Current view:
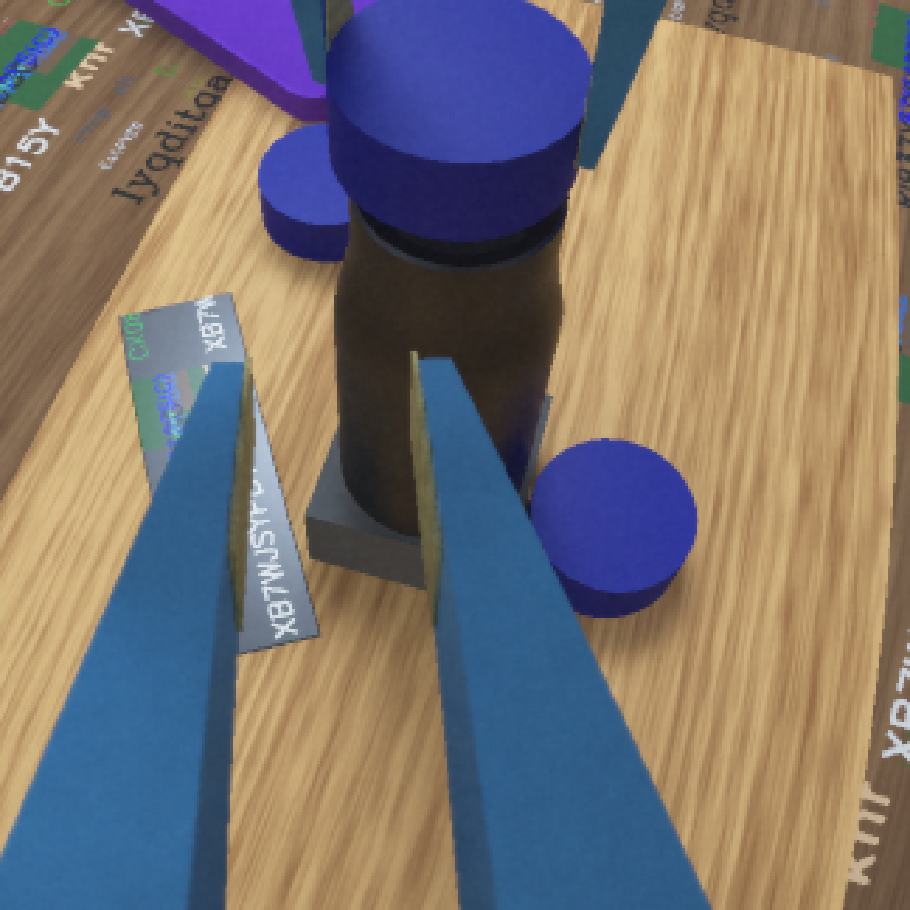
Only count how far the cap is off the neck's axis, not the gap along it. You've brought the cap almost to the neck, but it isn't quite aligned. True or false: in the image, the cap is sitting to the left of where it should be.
True
